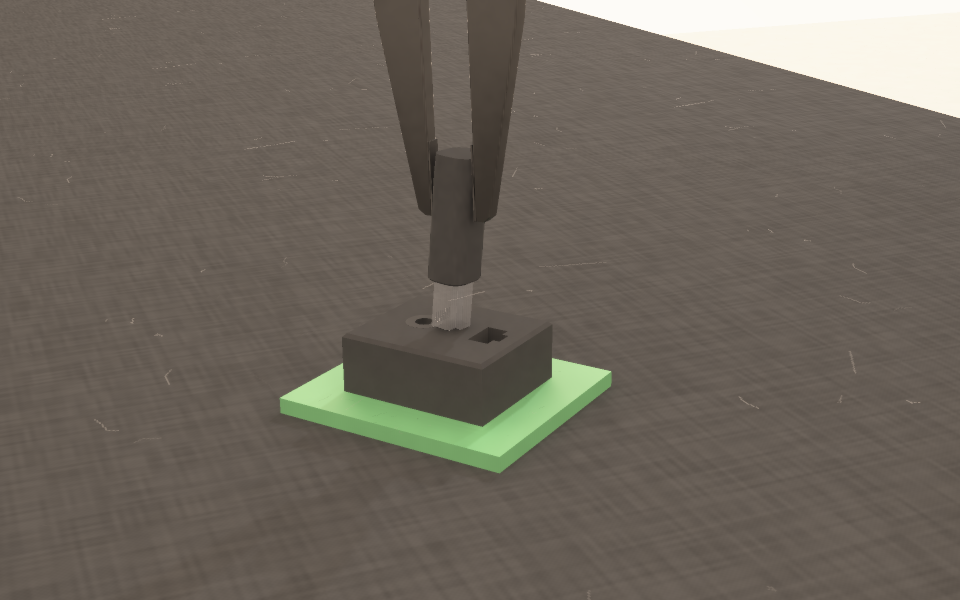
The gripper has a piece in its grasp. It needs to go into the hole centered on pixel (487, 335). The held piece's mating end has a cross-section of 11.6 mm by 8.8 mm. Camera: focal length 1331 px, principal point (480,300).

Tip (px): (450,324)
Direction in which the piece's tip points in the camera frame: [-0.07, 0.95, 0.32]
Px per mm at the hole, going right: 3.3

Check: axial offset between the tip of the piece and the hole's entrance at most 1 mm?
Yes
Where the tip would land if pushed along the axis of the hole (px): (450,326)
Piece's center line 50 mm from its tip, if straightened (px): (448,167)

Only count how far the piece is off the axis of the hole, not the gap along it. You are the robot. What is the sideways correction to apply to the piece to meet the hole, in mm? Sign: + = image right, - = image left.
+11 mm

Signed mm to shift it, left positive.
-11 mm

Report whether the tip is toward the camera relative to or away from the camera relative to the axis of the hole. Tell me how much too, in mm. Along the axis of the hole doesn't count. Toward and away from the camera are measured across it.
Away, 8 mm

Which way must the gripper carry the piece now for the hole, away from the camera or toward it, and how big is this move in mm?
Toward the camera, 8 mm.

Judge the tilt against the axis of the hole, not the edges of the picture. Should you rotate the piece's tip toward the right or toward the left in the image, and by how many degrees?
Toward the right, 5°

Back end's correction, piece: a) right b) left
b
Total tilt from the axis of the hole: 5°
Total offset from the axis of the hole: 14 mm
